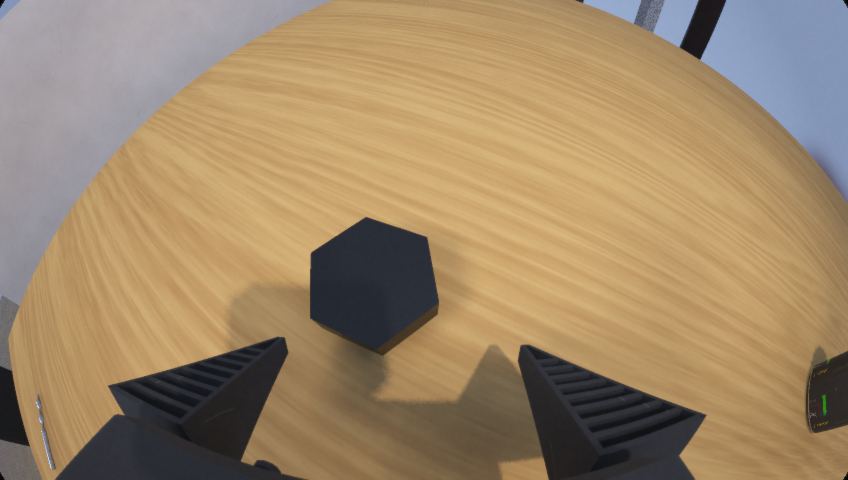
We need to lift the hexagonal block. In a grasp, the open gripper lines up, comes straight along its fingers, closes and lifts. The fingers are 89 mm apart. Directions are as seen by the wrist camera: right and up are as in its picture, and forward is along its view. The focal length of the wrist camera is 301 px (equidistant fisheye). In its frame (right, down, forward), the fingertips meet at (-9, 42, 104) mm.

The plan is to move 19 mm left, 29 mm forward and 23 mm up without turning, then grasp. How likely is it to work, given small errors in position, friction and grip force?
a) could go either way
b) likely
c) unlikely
b

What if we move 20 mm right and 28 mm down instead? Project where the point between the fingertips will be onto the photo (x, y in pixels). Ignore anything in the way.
(453, 417)

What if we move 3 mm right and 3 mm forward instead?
(406, 351)

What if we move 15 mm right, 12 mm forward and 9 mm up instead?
(439, 321)
